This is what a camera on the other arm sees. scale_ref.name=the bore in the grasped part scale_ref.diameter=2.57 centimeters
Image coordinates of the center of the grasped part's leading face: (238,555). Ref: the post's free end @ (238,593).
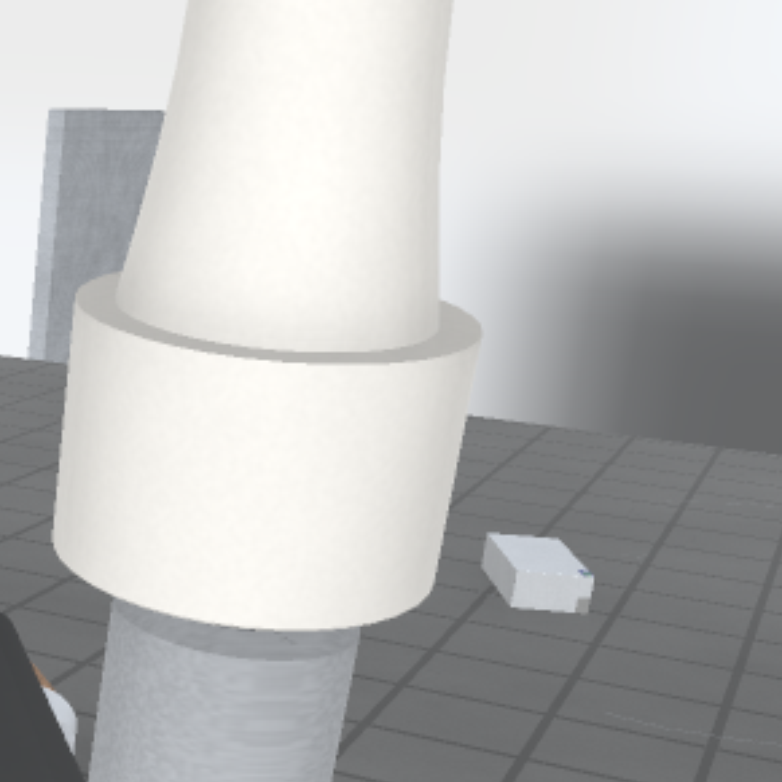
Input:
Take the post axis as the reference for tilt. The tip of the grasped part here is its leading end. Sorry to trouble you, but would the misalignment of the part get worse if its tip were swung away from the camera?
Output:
Yes
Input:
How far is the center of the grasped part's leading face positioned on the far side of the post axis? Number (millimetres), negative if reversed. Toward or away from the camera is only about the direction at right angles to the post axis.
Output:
-8
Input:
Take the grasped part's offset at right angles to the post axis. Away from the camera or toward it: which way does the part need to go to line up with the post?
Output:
away
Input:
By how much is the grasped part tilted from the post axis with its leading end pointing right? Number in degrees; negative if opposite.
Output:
1
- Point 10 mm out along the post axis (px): (254,495)
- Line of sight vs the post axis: 70°
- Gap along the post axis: 7 mm
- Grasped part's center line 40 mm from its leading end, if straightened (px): (312,101)
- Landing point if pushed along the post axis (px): (227,622)
